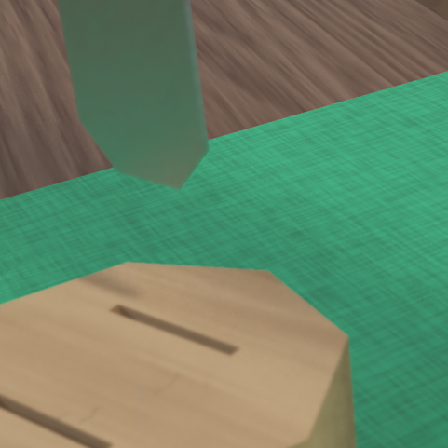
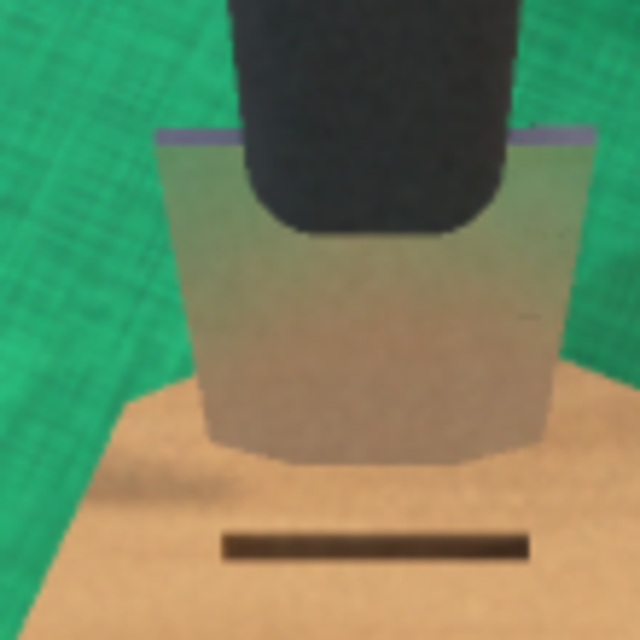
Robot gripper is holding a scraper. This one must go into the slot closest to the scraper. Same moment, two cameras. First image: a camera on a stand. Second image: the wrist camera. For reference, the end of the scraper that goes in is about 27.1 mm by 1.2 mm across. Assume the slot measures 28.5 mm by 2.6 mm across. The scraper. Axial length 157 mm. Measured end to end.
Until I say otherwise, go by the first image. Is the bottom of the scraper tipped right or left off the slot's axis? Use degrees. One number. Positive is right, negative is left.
0
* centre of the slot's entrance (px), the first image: [172, 328]
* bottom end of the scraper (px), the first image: [148, 179]
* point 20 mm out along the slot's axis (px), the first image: [156, 227]
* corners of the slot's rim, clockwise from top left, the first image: [108, 310], [118, 304], [240, 348], [230, 355]
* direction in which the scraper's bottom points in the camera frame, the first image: [0.05, 0.87, 0.49]
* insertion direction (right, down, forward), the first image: [0.05, 0.87, 0.49]
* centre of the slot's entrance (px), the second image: [376, 547]
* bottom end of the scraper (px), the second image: [376, 462]
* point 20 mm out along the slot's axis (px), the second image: [376, 489]
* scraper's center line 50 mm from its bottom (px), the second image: [375, 260]
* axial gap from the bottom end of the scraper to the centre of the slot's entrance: 29 mm
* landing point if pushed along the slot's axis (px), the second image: [376, 547]
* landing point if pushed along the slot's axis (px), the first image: [172, 328]
